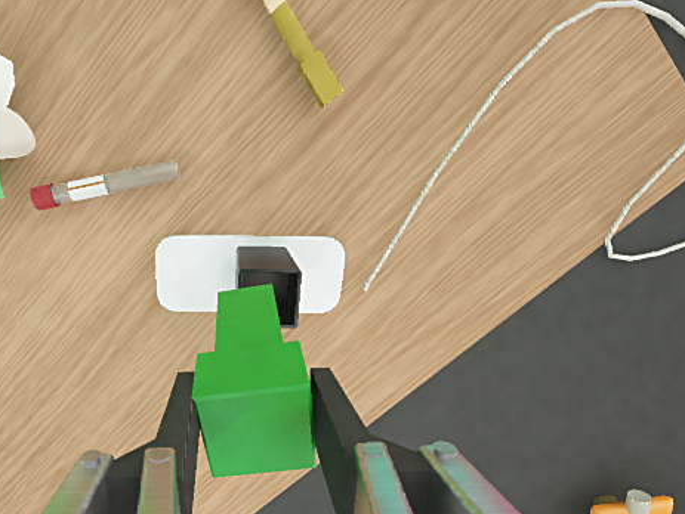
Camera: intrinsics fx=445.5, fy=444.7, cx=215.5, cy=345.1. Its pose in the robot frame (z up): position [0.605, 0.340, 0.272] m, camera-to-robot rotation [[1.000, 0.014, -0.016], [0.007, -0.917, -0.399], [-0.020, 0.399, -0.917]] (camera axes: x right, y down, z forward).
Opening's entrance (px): [268, 299]
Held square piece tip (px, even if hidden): [248, 310]
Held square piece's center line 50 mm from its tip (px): [253, 376]
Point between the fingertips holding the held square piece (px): [253, 398]
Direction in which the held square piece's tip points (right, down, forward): [0.03, -0.53, 0.85]
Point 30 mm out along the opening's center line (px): [275, 320]
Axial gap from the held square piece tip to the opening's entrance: 22 mm
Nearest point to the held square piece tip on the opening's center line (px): [273, 315]
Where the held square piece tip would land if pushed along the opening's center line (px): [246, 295]
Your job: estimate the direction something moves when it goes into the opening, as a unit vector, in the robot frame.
[0.00, 0.00, -1.00]
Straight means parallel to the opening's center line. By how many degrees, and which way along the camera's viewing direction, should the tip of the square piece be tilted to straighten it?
8° away from the camera
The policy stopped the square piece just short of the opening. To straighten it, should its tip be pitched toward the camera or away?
Its tip should be pitched away from the camera.
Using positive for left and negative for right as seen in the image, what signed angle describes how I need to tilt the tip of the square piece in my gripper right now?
2°
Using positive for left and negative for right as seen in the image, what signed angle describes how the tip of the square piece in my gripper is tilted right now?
-2°
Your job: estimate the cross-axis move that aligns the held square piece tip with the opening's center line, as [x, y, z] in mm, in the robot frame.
[11.2, -1.9, 0.0]
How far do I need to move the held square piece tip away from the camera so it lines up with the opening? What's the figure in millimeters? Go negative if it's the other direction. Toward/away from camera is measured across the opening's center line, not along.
+5
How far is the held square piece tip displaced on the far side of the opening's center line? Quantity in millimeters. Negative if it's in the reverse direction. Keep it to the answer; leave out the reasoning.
-5
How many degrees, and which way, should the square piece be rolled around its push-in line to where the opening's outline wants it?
10° clockwise.
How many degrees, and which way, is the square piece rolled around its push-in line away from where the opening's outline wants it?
10° counterclockwise.
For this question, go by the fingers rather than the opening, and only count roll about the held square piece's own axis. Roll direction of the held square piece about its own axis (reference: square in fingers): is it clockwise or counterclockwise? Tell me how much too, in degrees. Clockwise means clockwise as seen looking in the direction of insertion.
Counterclockwise, 7°
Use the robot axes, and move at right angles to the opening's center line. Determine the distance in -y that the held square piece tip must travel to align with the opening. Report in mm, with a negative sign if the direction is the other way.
+2
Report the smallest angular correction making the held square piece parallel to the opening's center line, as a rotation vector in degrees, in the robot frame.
[-8, 0, 0]
